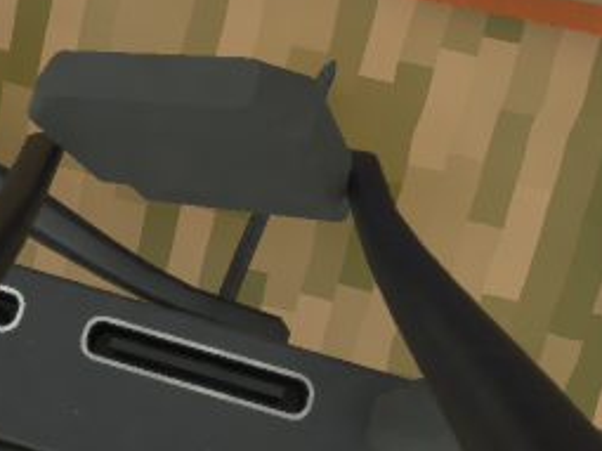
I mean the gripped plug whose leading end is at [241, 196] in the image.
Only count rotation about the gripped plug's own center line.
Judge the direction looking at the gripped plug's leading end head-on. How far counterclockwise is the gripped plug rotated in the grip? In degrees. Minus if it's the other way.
11
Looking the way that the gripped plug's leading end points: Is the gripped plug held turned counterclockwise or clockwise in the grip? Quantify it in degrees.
Clockwise, 11°
